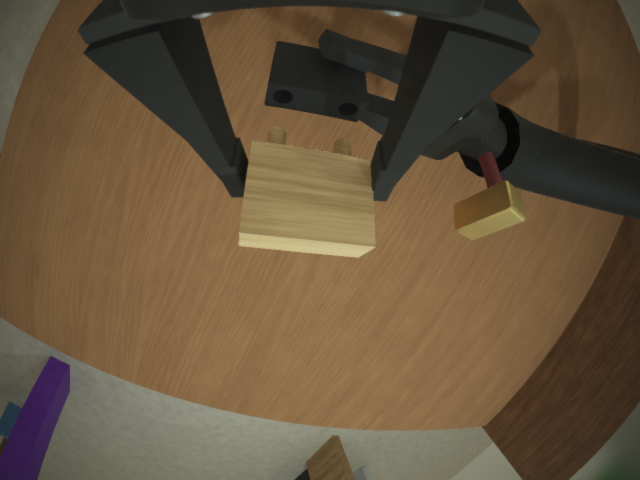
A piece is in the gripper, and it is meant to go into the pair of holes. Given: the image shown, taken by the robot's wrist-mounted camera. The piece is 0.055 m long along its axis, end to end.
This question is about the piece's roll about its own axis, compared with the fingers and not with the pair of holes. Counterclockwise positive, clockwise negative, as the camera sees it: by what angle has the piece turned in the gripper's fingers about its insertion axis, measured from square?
-15°

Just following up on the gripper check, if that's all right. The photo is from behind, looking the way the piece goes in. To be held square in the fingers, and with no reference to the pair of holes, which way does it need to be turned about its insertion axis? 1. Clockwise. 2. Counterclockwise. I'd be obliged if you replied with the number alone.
2

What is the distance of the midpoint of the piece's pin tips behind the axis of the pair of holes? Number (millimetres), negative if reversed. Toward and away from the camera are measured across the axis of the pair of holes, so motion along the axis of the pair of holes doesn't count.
9.7

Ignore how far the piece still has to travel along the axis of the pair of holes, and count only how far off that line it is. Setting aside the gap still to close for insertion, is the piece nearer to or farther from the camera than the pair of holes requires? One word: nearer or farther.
farther
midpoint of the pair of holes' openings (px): x=316, y=102
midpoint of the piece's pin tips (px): x=310, y=137
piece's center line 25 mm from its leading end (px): x=308, y=181
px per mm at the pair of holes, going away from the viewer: 1.4
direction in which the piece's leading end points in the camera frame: [0.02, -0.95, 0.30]
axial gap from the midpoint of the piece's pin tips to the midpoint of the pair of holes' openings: 14.2 mm
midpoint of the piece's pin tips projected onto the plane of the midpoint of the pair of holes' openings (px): x=311, y=115
